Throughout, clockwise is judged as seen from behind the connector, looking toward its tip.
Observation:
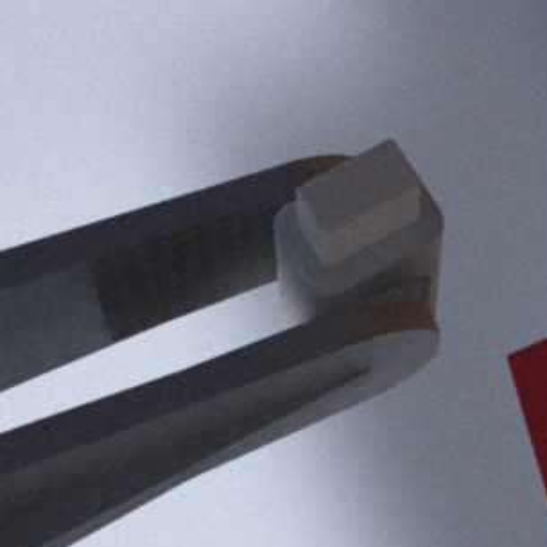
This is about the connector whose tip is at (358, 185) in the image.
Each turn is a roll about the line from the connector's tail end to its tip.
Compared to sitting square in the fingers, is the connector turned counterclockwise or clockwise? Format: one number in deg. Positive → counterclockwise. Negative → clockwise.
-8.1
